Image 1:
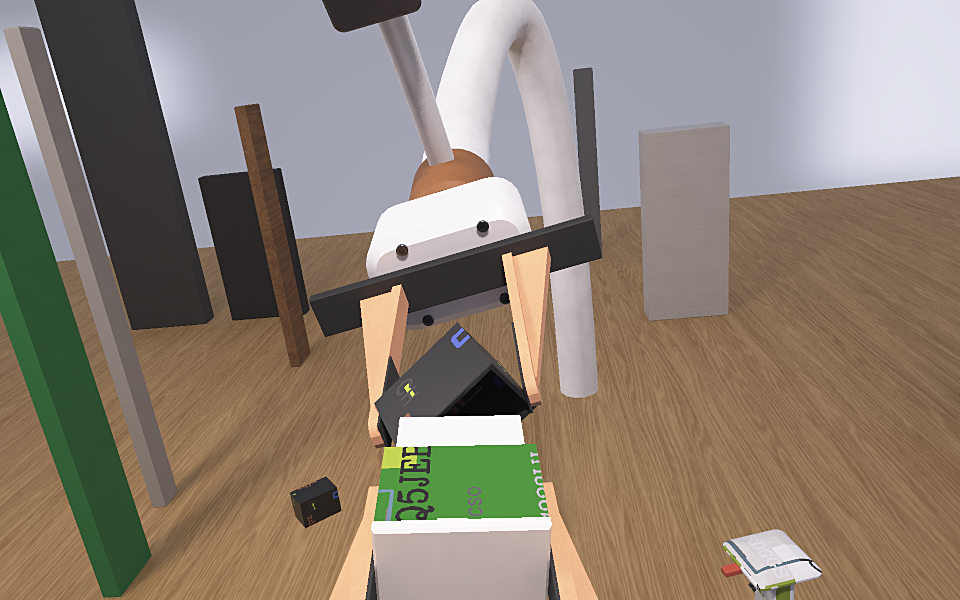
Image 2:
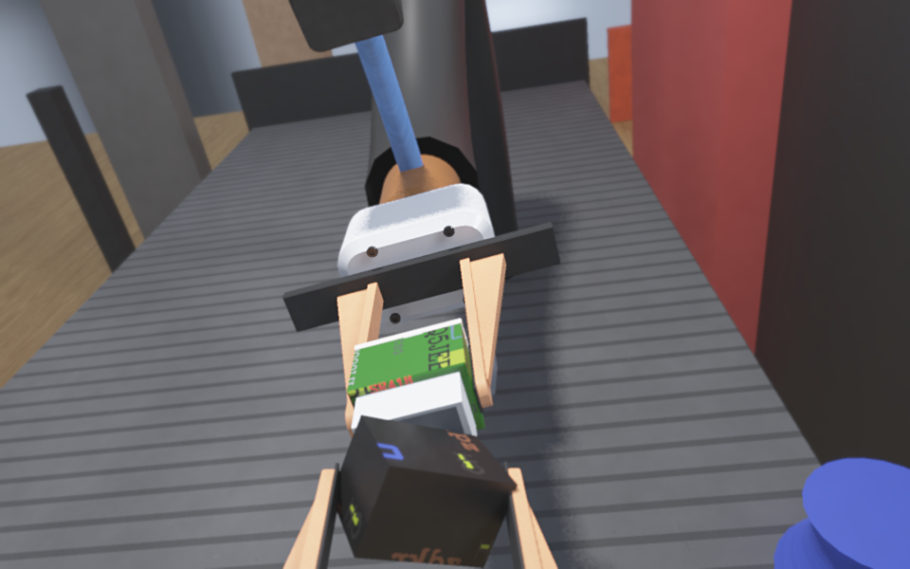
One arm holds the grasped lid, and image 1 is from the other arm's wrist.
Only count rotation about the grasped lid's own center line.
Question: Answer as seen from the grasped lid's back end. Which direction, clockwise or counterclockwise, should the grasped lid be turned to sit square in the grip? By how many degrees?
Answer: 21 degrees counterclockwise
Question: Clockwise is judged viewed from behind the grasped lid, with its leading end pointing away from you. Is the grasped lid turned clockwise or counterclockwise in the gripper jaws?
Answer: Clockwise
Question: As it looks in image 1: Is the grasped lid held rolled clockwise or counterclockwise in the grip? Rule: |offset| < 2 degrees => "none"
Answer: Counterclockwise
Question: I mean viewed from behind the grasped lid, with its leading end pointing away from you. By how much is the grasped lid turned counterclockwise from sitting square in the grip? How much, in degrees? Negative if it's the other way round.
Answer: -21
